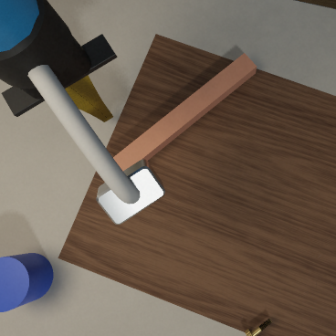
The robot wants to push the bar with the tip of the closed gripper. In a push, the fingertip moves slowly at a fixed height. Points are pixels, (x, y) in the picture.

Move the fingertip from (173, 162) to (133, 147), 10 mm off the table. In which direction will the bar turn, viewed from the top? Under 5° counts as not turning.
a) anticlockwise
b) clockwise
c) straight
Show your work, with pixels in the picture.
In the picture, it goes mostly left.
The center of mass is at (186, 114).
The push's line passes below the center of mass.
Pushing left, below the center of mass, turns it clockwise.
Answer: b
